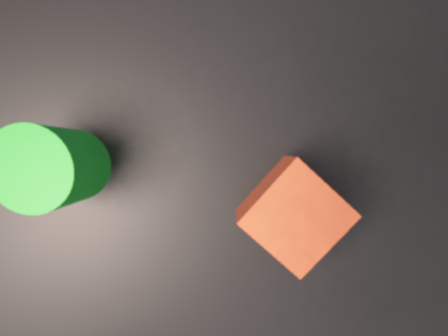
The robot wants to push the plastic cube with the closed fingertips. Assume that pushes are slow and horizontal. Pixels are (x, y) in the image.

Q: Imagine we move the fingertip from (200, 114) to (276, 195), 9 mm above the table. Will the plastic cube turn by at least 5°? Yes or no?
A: No
